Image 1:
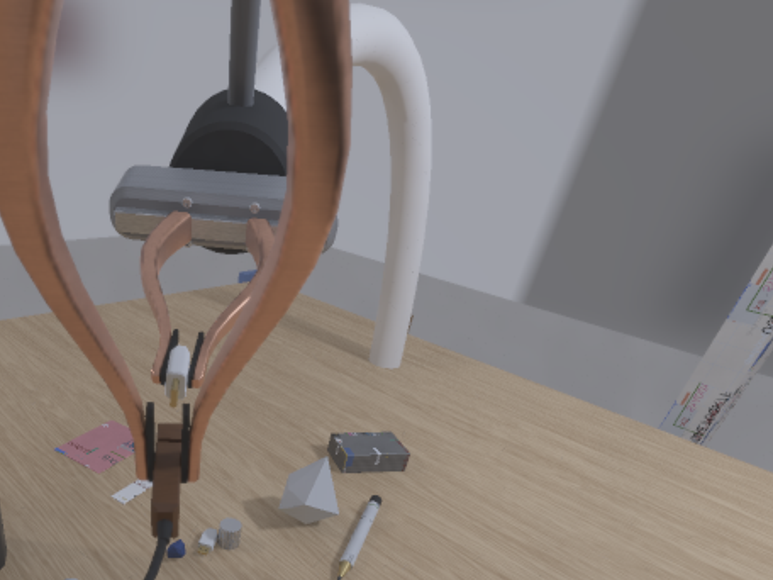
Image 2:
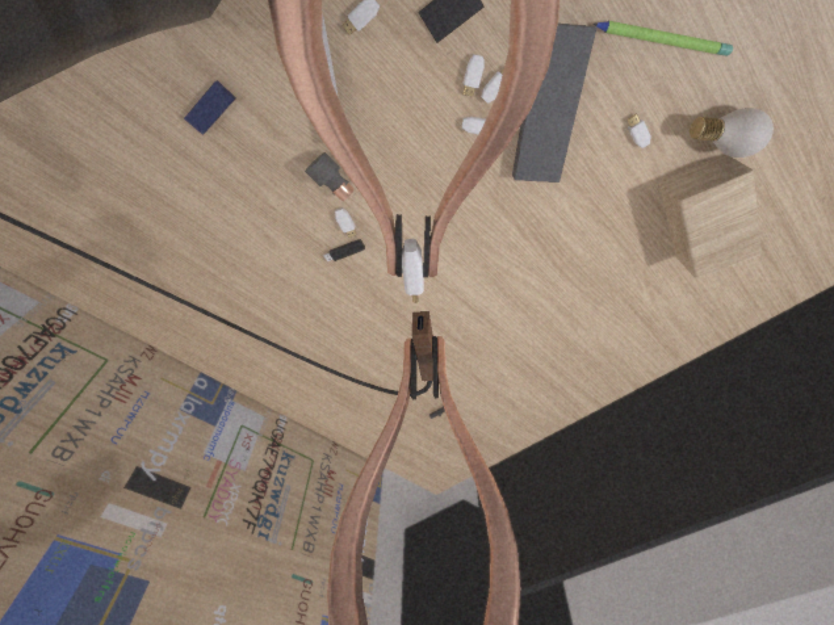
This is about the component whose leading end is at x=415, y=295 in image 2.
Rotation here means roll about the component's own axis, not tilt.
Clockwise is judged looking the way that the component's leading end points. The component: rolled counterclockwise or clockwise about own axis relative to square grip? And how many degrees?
counterclockwise, 3°
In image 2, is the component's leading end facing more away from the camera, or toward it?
away
